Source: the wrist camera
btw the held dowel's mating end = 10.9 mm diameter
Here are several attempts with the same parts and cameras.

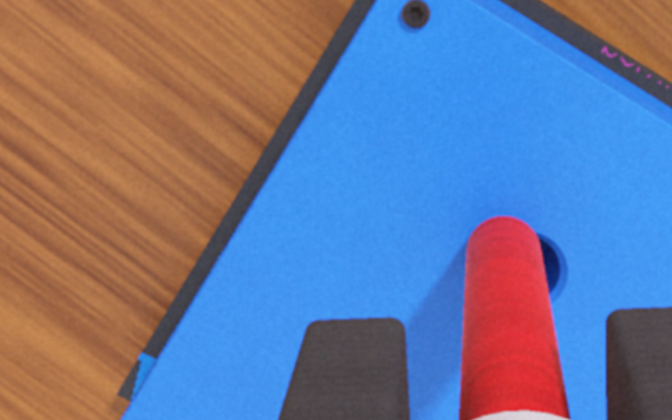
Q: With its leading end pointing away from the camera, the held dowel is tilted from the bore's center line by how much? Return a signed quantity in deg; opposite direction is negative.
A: 4
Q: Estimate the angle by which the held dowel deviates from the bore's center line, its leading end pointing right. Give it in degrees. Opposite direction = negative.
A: 1
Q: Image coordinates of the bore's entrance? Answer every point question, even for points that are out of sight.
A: (523, 273)
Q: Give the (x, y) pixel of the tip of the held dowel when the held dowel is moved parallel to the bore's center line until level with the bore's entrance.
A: (503, 250)

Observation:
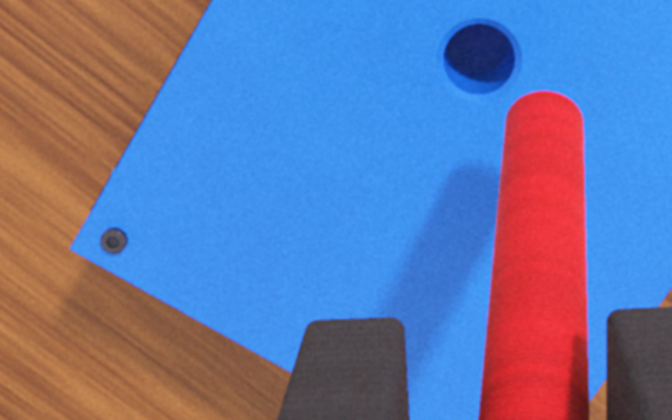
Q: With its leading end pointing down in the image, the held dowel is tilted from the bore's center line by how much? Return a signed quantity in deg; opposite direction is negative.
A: -19
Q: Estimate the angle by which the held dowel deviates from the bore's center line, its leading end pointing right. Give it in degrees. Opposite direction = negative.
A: 5
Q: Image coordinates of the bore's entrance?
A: (479, 60)
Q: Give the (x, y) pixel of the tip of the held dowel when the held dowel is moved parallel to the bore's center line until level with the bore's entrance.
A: (535, 97)

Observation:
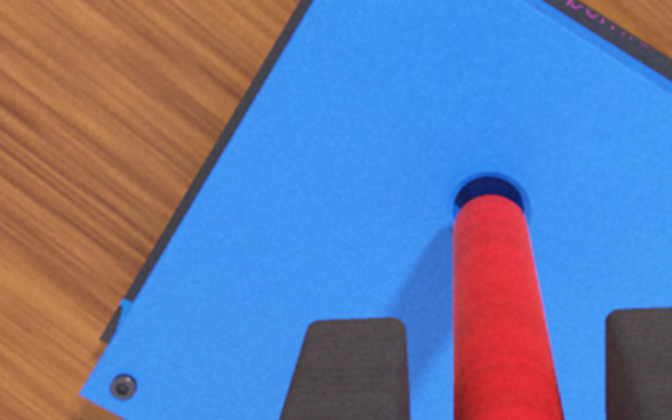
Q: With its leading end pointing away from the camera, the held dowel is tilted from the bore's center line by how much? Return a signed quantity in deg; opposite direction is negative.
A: 0
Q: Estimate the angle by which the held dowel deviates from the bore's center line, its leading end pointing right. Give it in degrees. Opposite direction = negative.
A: 0
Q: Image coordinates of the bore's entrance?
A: (488, 212)
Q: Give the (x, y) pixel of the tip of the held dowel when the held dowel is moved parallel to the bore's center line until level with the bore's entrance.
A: (488, 212)
